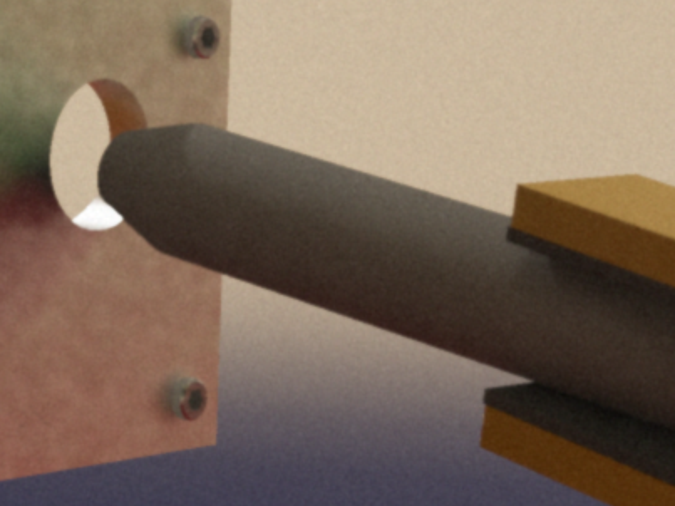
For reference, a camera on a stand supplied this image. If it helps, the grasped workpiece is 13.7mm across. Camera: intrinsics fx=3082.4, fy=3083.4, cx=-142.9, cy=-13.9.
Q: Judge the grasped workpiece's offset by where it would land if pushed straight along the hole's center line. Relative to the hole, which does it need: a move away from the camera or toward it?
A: toward
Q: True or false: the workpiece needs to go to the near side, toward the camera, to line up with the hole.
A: True
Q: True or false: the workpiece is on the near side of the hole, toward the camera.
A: False
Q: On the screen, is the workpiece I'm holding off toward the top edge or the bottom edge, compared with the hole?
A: bottom
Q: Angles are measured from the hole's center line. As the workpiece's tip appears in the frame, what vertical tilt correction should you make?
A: Tip tilted down
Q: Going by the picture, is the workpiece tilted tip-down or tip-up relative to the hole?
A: tip-up
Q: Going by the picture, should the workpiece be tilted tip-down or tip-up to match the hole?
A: tip-down
